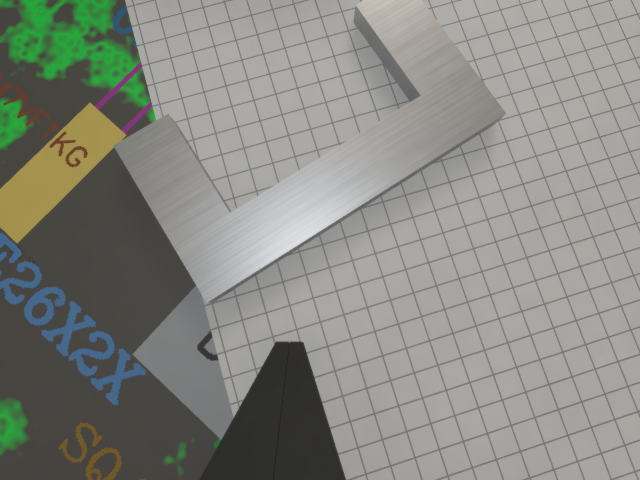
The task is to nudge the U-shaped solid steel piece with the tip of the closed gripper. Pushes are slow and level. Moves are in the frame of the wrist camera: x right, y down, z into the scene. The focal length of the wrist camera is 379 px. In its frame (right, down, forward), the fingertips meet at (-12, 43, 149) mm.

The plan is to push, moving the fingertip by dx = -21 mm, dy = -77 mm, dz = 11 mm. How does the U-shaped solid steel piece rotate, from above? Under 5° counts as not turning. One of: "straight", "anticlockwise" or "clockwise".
clockwise
